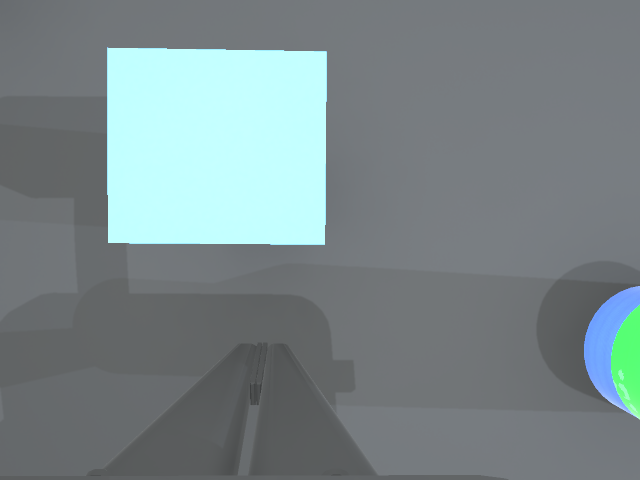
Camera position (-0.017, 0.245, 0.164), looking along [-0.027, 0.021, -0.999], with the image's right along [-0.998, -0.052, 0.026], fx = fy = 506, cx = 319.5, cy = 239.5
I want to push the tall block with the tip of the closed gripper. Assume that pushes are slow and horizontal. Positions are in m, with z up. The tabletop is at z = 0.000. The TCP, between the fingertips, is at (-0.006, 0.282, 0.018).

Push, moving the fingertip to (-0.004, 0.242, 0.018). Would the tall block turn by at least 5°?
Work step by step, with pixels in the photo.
The push goes from (262, 352) to (264, 213).
In the photo, it goes mostly up.
The center of mass is at (253, 179). Projected to the push's height, it's at (263, 189).
The push's line passes through the center of mass.
Pushing up, through the center of mass, slides it with almost no turn.
Answer: No.
